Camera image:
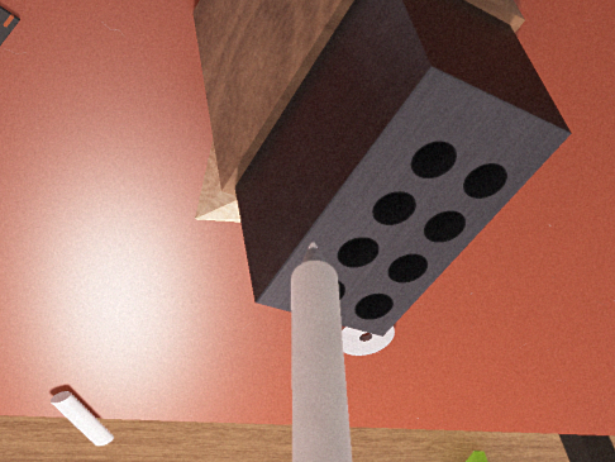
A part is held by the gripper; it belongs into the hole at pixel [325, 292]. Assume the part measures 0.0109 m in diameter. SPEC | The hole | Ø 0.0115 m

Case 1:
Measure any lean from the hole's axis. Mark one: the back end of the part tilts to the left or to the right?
left
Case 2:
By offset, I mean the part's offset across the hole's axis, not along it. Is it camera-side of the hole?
Yes.
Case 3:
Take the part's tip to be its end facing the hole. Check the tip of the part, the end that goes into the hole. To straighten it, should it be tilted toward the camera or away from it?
Toward the camera
